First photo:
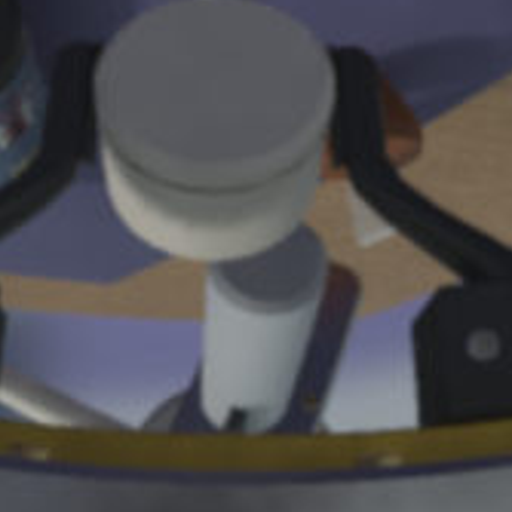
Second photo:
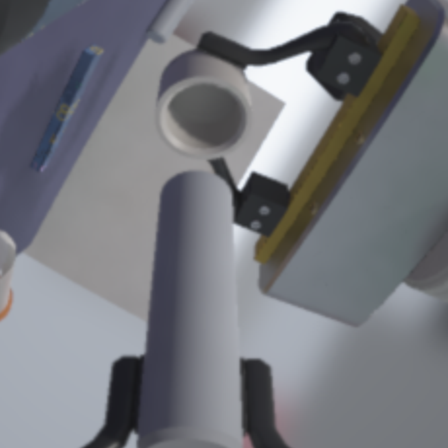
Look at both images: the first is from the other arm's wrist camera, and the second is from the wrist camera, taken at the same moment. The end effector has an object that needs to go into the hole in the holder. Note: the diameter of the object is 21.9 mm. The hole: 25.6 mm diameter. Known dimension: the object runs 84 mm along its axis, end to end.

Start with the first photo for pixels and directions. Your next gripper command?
Shift the object 10.4 mm to the left. Then slide it straight in.
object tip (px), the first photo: [269, 257]
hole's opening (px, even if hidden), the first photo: [212, 168]
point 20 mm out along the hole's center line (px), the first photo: [211, 229]
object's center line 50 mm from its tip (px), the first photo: [252, 353]
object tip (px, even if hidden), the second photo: [195, 195]
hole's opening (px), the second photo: [203, 120]
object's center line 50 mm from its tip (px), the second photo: [192, 326]
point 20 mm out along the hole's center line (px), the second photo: [203, 154]
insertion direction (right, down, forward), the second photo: [0.02, -0.66, 0.75]
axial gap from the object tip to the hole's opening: 27.1 mm
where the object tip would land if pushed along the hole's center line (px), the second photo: [197, 145]
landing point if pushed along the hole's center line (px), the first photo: [279, 178]
